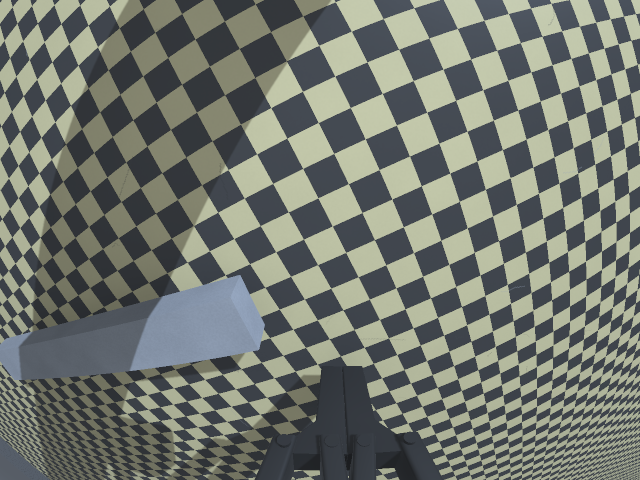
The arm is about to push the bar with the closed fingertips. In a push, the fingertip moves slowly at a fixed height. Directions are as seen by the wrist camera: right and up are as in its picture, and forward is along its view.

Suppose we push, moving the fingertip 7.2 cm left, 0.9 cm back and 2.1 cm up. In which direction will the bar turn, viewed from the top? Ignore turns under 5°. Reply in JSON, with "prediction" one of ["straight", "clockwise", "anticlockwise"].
{"prediction": "anticlockwise"}

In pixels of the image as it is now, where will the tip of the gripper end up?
[163, 328]

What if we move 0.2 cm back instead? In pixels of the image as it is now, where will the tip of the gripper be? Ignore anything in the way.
[341, 378]

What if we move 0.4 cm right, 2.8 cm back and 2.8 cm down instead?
[355, 469]
